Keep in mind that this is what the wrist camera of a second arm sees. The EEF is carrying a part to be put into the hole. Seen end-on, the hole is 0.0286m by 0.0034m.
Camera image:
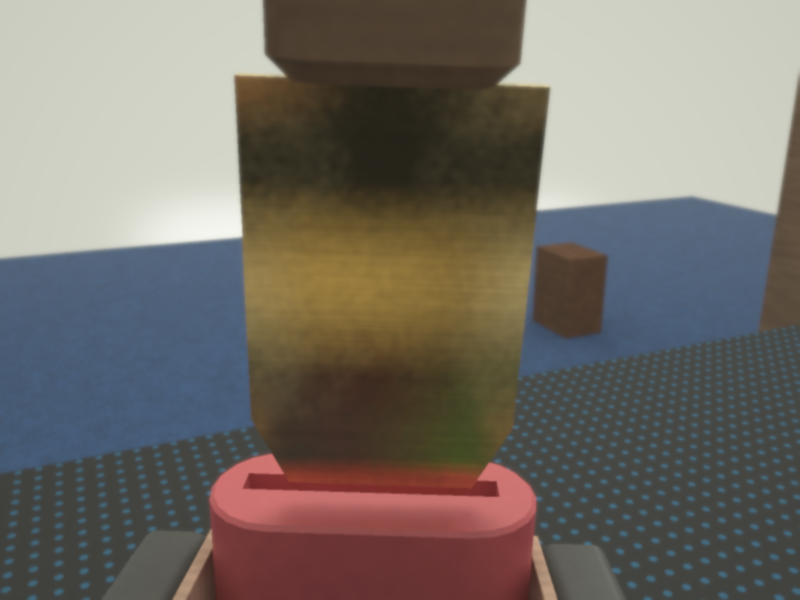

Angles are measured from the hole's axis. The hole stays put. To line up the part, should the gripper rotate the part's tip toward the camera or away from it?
Rotate the tip 5° toward the camera.
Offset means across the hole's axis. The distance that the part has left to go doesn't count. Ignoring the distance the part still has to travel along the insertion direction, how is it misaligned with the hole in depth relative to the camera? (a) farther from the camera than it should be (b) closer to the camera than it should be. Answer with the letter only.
b
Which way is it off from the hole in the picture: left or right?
Right
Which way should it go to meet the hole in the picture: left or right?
Left
